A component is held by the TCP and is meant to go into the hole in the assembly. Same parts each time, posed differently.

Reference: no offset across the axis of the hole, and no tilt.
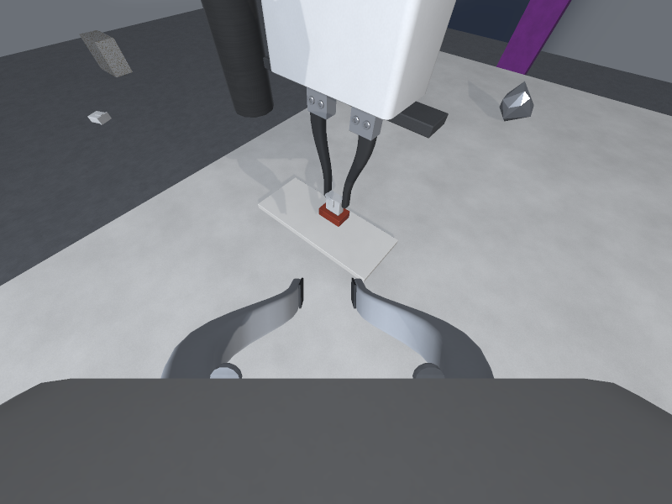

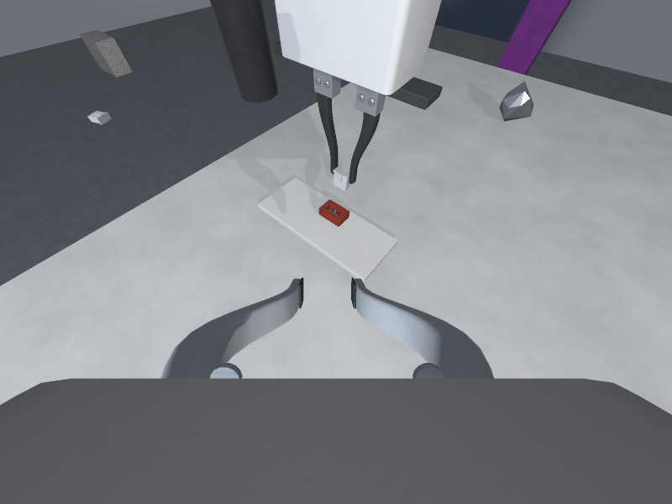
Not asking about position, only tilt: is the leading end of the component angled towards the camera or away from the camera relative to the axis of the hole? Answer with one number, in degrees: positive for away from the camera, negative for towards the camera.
-4
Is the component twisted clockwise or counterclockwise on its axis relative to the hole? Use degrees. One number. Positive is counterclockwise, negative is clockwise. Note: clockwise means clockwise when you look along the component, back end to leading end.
1
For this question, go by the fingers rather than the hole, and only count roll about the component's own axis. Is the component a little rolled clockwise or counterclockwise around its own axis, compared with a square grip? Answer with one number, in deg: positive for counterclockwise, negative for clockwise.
0
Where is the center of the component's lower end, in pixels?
(340, 186)
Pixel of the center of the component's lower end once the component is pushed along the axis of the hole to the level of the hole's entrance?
(340, 186)
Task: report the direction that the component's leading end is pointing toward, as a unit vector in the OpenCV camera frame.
[-0.07, 0.58, 0.81]
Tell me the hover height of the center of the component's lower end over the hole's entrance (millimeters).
0.4 mm

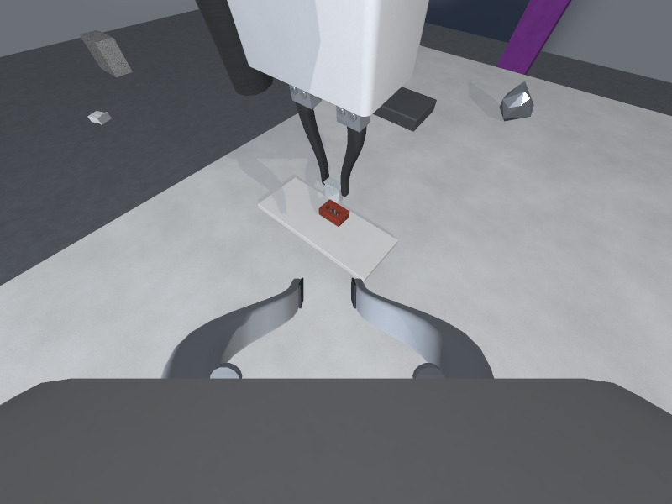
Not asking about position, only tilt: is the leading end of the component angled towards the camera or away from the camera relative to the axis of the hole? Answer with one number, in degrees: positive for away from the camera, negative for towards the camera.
0
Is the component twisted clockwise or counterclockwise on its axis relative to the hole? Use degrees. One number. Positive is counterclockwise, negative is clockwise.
0
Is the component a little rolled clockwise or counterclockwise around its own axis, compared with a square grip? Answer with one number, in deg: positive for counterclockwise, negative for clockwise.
1
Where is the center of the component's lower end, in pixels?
(333, 197)
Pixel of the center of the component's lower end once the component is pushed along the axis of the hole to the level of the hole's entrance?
(333, 205)
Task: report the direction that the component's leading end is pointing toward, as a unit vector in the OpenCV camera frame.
[-0.02, 0.53, 0.85]
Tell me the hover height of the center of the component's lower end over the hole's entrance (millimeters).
9.6 mm

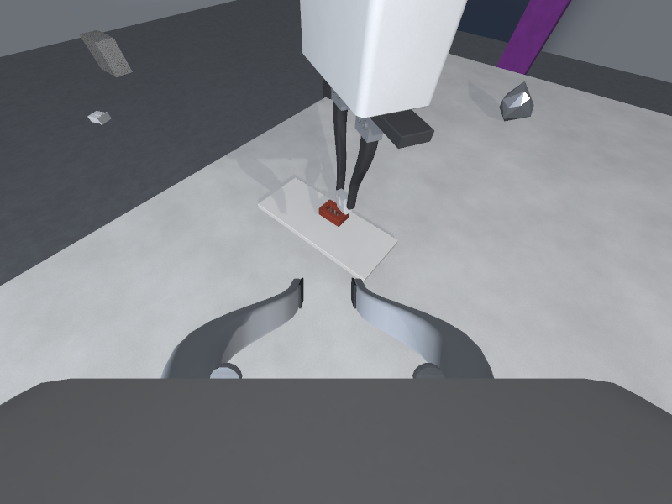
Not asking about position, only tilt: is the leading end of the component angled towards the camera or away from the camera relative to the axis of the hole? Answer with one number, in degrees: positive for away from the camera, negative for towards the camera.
-9
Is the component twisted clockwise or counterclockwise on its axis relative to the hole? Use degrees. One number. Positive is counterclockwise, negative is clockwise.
-22
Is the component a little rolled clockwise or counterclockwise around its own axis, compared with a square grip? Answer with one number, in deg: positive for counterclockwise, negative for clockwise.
7
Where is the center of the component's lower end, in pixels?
(344, 209)
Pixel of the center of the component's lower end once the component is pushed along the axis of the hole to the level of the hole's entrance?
(344, 212)
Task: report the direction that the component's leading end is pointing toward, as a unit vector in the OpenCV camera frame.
[0.17, 0.66, 0.73]
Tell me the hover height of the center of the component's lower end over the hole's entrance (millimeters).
3.7 mm

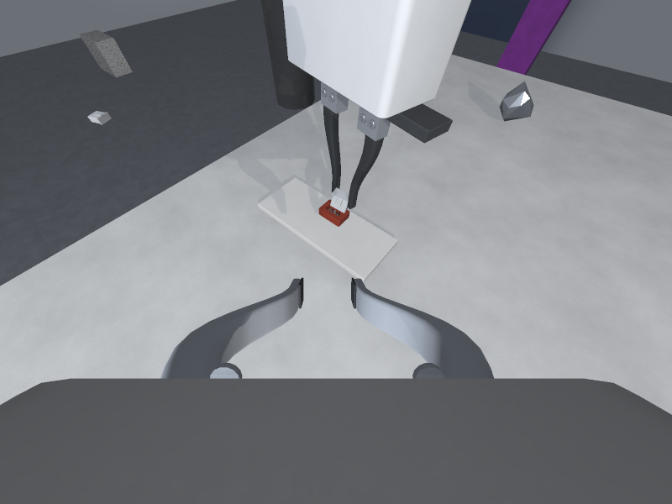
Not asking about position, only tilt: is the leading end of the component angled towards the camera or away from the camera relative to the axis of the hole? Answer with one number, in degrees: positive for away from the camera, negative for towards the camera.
5
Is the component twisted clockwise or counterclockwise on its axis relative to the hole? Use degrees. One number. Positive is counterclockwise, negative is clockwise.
11
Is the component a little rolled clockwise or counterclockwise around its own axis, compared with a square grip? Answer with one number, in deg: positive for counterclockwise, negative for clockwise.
24
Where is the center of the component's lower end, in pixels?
(338, 206)
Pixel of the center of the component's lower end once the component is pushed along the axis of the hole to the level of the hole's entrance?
(338, 209)
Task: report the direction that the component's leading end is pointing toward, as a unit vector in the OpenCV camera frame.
[-0.16, 0.43, 0.89]
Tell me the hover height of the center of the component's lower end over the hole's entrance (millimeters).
3.3 mm

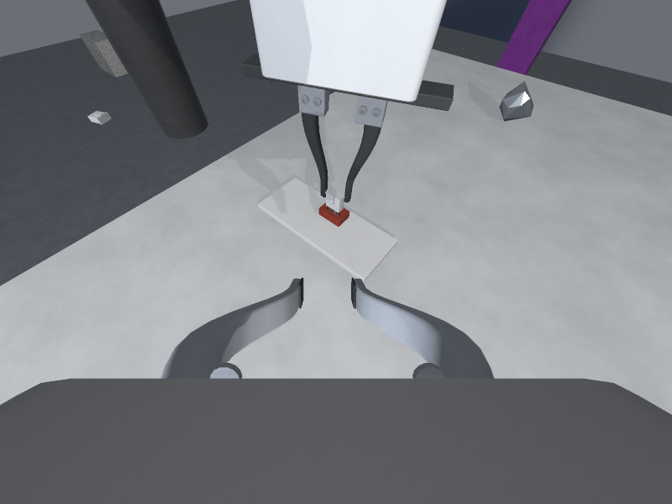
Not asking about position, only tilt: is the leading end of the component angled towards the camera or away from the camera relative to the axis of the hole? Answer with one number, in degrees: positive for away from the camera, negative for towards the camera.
0
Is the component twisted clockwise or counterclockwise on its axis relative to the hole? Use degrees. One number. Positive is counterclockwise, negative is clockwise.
0
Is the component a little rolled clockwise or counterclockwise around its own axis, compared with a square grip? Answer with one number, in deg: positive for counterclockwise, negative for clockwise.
-23
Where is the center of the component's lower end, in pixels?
(334, 206)
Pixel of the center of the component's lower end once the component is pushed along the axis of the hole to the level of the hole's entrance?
(334, 209)
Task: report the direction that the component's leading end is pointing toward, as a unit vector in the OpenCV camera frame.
[-0.02, 0.53, 0.85]
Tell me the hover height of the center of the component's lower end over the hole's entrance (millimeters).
3.9 mm

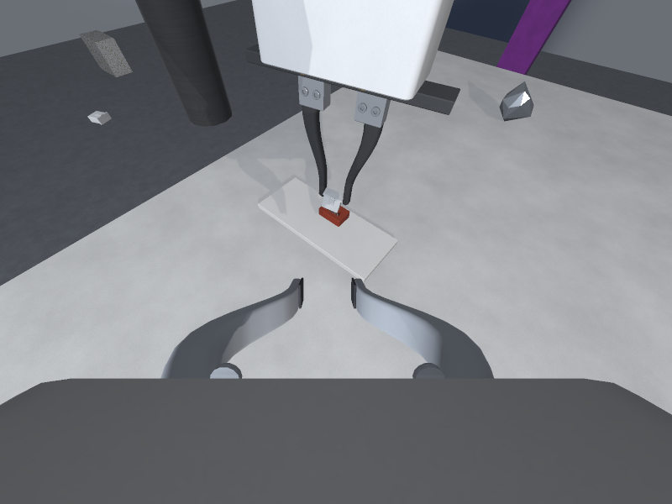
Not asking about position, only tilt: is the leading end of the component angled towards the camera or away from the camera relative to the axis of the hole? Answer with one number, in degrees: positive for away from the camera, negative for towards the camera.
3
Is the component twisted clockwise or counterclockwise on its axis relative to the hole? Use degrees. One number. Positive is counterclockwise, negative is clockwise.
19
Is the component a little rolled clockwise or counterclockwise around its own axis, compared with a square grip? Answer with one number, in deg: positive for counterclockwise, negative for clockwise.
6
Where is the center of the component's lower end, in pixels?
(330, 207)
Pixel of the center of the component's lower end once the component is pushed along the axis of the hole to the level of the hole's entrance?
(330, 213)
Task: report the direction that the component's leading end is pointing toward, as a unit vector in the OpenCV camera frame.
[-0.18, 0.47, 0.86]
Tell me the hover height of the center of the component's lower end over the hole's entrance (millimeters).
8.4 mm
